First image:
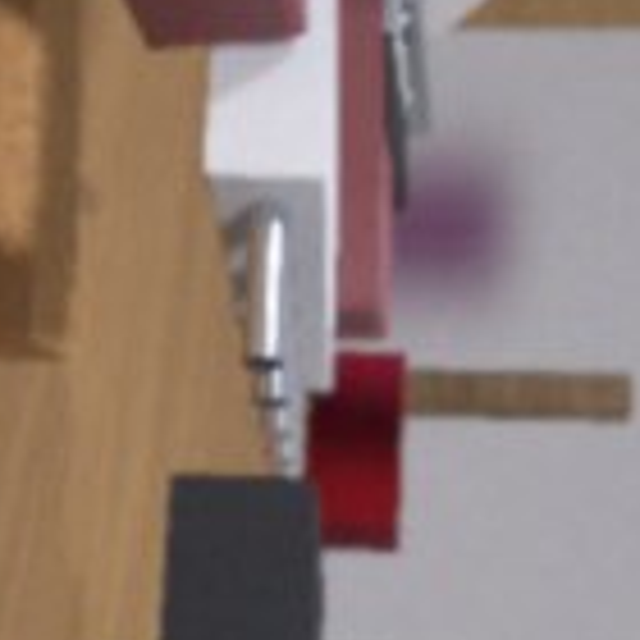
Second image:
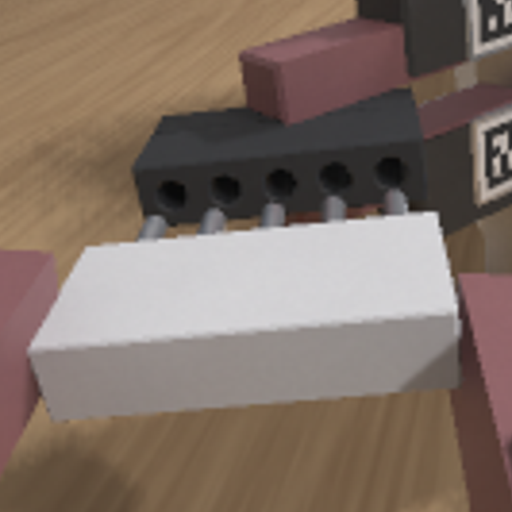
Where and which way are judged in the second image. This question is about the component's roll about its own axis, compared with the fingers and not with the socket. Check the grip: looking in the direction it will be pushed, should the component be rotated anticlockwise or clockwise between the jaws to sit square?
It should be rotated clockwise between the jaws.
